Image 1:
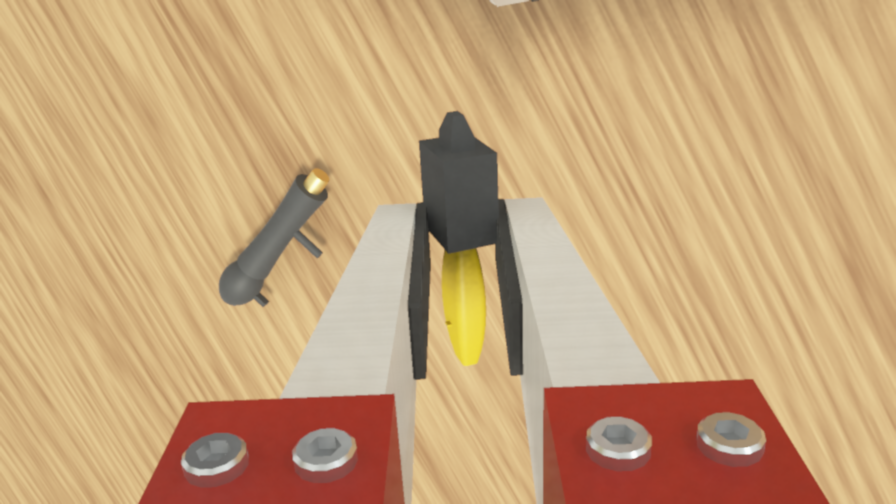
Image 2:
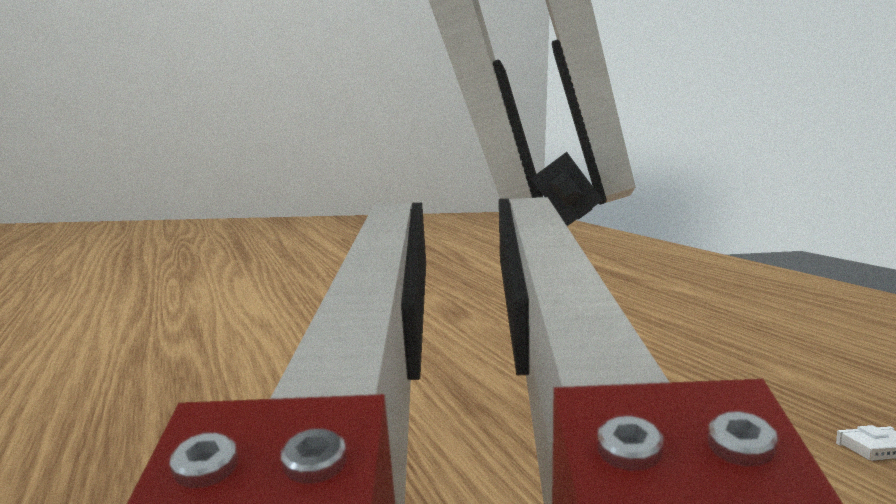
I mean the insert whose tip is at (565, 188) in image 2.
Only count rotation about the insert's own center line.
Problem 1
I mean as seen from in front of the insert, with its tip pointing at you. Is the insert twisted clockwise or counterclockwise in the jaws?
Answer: Counterclockwise
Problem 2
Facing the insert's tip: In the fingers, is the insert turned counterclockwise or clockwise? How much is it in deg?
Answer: Counterclockwise, 20°
